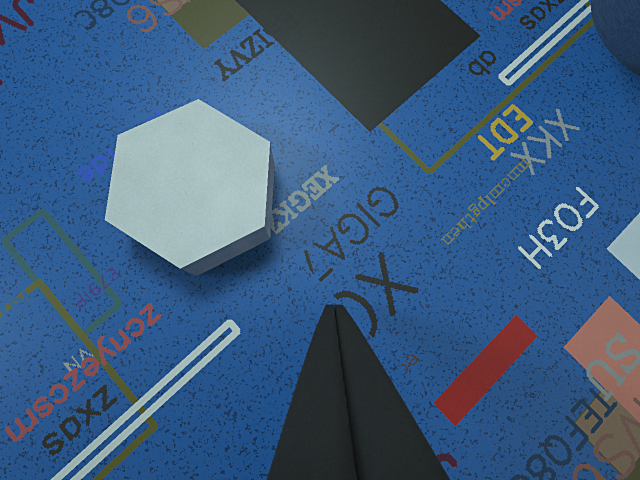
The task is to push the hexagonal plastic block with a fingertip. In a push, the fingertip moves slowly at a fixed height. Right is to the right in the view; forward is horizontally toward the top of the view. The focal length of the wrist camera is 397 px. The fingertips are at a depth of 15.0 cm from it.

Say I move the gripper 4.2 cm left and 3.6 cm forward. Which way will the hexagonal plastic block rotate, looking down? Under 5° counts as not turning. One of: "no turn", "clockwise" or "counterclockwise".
no turn

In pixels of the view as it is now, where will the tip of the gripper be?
(227, 216)

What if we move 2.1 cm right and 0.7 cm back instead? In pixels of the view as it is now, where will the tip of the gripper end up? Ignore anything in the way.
(390, 327)
